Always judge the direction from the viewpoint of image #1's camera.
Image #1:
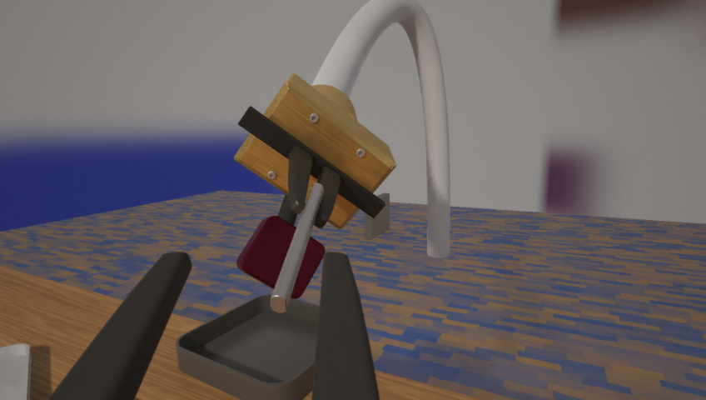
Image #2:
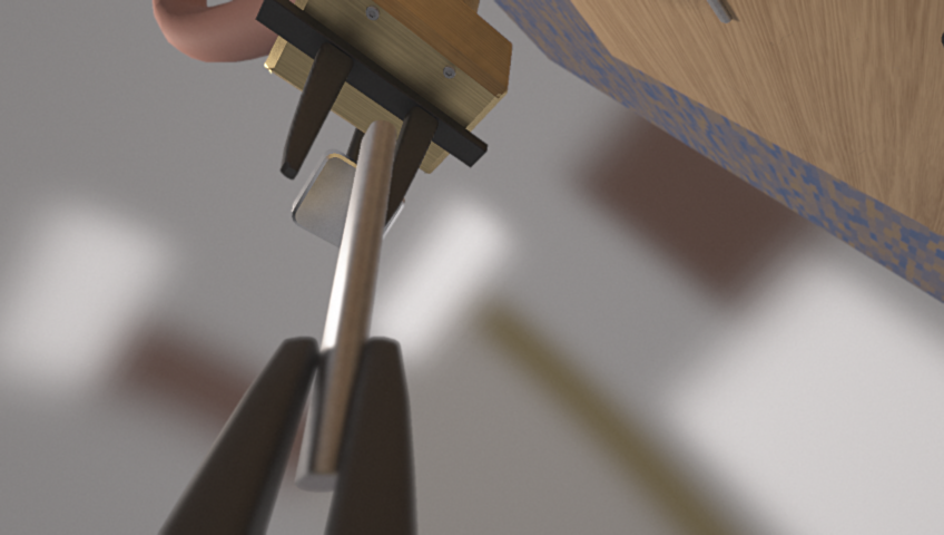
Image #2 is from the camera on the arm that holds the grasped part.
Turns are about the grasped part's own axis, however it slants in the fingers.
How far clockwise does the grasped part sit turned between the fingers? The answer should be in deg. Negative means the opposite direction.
-32
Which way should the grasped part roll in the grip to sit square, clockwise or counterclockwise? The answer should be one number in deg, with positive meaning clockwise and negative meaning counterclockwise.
32
